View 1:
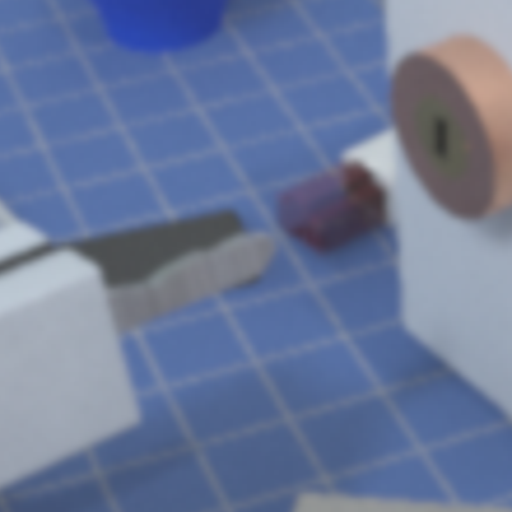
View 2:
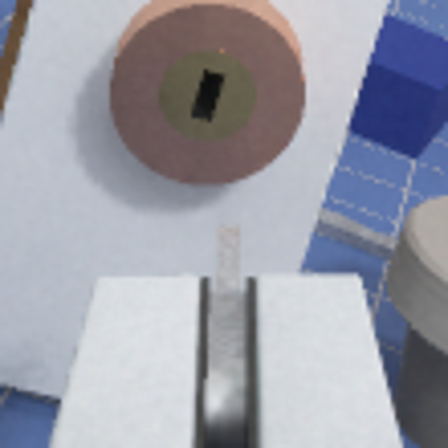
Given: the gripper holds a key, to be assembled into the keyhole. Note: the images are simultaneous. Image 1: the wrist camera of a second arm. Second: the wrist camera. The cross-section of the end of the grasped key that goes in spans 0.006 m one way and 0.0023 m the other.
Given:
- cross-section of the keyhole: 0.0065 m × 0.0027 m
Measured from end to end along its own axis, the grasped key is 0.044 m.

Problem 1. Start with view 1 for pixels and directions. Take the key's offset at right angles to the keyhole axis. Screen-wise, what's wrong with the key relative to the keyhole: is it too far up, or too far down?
It's too far down on the screen.
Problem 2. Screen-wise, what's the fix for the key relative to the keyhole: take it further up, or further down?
Take it further up on the screen.
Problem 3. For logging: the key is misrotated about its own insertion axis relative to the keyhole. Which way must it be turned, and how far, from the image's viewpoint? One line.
clockwise 15.5 degrees
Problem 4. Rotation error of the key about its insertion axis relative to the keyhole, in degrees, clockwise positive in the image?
-15.5
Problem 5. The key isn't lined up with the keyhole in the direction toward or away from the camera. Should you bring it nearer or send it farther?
Farther
